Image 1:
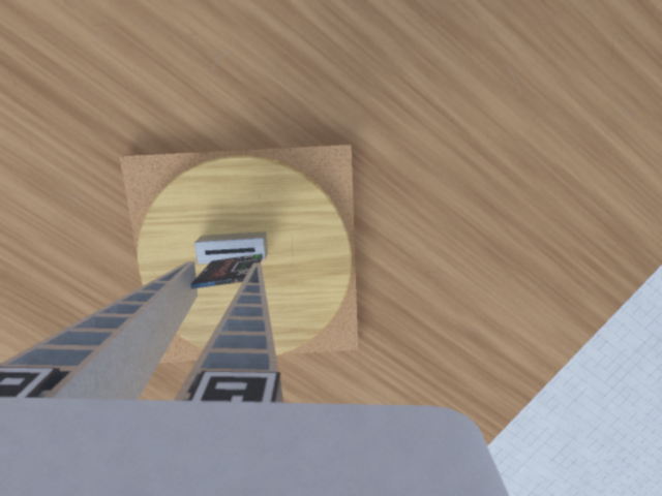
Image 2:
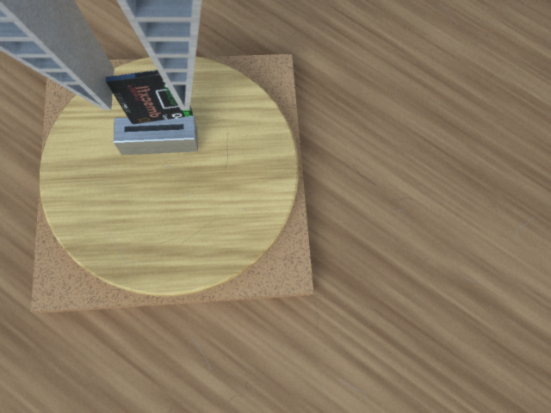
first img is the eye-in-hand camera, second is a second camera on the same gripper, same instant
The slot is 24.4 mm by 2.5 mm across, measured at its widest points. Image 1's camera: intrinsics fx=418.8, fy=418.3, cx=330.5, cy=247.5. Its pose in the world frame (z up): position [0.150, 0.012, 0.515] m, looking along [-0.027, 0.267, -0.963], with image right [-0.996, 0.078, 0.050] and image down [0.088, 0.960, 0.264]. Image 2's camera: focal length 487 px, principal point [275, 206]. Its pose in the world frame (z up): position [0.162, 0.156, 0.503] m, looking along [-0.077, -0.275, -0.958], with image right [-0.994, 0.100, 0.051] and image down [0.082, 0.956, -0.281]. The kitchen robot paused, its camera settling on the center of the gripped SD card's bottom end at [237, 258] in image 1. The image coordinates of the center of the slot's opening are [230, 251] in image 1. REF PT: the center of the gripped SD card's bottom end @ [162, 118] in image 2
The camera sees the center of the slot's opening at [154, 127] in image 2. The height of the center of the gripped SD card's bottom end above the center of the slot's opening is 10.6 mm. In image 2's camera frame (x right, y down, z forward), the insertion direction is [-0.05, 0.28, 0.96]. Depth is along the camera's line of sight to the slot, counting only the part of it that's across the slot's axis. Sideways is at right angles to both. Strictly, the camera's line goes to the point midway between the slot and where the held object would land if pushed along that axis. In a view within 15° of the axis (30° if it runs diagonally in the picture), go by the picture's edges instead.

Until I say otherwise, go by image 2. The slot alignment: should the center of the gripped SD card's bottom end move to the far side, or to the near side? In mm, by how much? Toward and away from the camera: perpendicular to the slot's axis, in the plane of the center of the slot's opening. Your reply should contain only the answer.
Far side, 2.7 mm
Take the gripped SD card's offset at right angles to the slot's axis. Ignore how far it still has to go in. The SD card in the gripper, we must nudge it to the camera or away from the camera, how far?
Away from the camera, 2.7 mm.
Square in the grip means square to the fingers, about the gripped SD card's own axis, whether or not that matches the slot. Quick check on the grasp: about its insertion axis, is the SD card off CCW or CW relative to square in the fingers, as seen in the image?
CCW
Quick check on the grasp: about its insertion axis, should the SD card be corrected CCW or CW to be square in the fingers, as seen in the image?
CW
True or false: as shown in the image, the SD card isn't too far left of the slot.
True
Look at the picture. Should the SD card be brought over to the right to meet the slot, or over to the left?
left
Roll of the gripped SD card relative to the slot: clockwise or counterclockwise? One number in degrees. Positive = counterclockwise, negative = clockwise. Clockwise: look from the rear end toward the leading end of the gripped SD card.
5
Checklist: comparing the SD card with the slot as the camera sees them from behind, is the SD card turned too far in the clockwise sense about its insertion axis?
No
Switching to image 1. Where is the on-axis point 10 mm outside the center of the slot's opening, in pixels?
[226, 257]
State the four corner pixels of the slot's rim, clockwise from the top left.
[204, 250], [255, 247], [255, 252], [205, 255]
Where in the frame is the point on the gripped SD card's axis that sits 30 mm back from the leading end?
[222, 281]
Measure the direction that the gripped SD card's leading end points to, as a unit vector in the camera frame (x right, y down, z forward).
[-0.01, -0.27, 0.96]
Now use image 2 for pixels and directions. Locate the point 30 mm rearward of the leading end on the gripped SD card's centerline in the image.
[143, 77]
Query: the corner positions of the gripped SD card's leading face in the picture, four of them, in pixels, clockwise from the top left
[131, 119], [192, 111], [193, 116], [132, 124]
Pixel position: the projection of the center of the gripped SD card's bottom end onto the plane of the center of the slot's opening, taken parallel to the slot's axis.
[166, 129]
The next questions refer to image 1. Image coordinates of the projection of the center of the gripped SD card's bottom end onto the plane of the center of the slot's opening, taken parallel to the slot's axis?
[241, 252]
